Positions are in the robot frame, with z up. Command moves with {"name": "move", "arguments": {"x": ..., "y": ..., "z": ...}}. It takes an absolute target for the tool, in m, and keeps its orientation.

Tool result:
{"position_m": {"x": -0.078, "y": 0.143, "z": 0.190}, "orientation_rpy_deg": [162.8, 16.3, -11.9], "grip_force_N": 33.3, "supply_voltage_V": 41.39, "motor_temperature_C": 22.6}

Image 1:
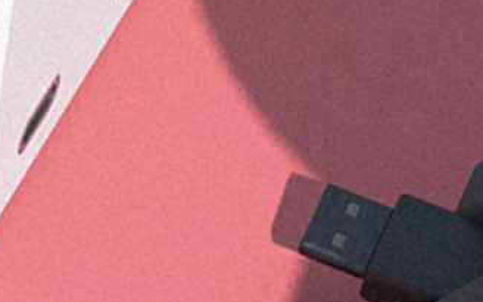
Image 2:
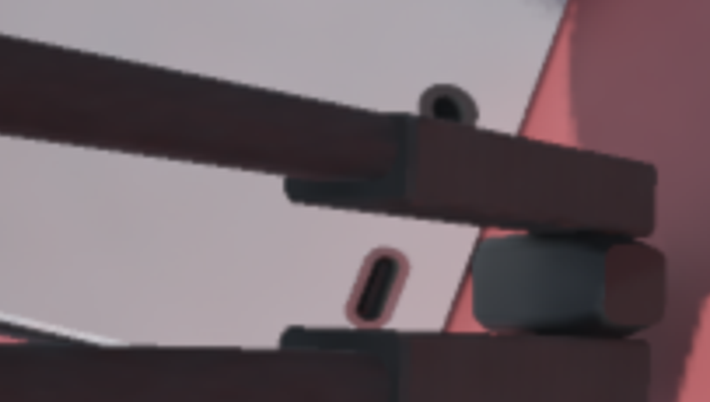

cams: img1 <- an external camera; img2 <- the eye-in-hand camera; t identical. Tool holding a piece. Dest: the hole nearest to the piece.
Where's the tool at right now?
{"x": -0.078, "y": 0.143, "z": 0.190}
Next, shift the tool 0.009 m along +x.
{"name": "move", "arguments": {"x": -0.069, "y": 0.143, "z": 0.190}}
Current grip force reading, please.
33.3 N
